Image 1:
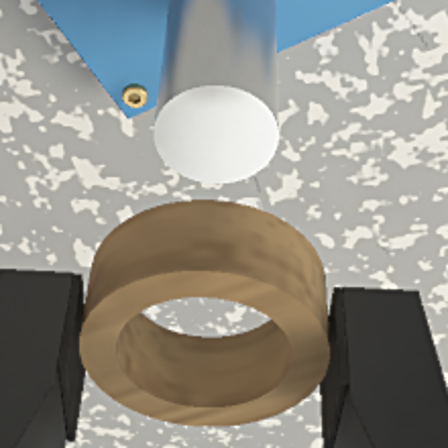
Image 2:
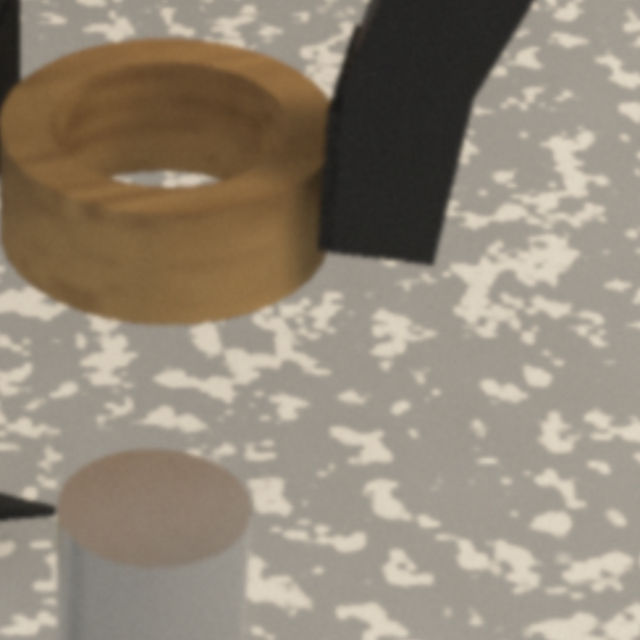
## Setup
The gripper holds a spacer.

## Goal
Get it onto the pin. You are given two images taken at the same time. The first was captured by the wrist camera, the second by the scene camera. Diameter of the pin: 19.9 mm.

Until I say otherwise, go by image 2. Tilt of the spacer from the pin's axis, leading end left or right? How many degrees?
0°

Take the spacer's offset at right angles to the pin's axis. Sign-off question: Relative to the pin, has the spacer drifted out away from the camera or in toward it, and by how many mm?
Out away from the camera, 0.9 mm

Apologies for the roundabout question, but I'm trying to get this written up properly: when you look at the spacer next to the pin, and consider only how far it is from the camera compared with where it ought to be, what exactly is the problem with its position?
It's too far from the camera

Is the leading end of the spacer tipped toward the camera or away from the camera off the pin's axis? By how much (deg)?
0°
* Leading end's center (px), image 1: (207, 284)
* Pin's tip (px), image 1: (215, 136)
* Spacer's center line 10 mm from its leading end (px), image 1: (204, 341)
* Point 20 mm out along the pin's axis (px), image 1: (211, 224)
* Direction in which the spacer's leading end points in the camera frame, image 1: [0.06, -0.73, 0.68]
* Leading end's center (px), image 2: (164, 233)
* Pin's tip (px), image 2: (154, 507)
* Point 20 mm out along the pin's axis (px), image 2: (159, 346)
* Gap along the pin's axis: 32.6 mm
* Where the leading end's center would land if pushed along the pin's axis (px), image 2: (155, 501)
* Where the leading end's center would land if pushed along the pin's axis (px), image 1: (215, 132)

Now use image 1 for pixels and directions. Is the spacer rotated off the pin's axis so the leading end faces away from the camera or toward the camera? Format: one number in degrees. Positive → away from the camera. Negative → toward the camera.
0
